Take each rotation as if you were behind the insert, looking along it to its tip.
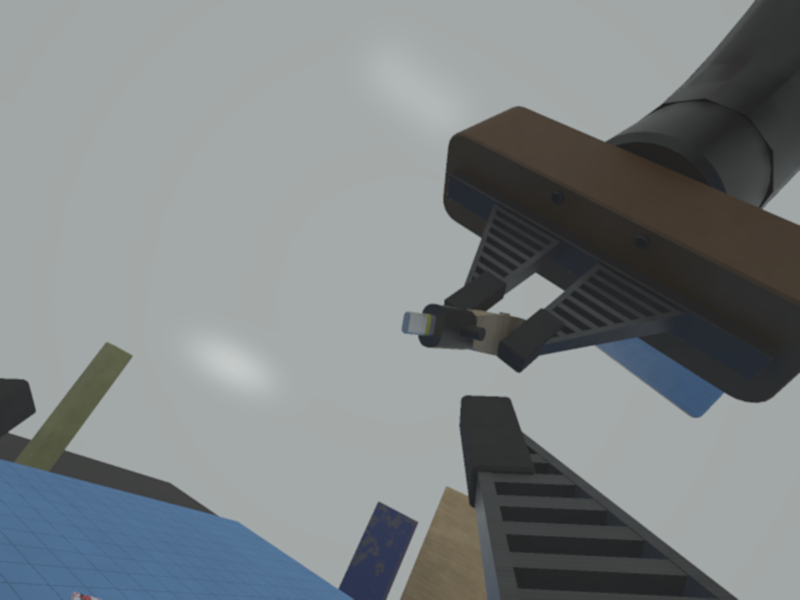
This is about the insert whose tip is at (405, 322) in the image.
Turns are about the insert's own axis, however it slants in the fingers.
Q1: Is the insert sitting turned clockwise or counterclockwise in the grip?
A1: Clockwise

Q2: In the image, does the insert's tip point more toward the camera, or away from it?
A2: Toward
